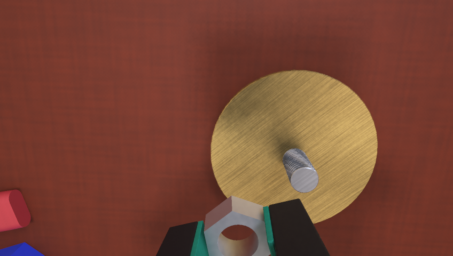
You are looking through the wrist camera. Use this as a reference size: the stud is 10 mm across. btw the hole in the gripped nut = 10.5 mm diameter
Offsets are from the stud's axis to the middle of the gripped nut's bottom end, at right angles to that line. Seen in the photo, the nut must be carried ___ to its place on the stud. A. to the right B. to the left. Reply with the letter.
A

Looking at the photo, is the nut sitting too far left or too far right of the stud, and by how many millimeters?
Too far left, 23.5 mm
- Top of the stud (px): (304, 180)
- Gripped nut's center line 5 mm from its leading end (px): (237, 234)
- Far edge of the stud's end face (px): (307, 192)
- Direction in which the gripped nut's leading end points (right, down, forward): [0.00, -0.26, 0.97]
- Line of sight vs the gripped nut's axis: 32°
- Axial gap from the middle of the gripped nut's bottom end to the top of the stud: 21.6 mm
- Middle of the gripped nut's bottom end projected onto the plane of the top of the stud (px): (236, 189)
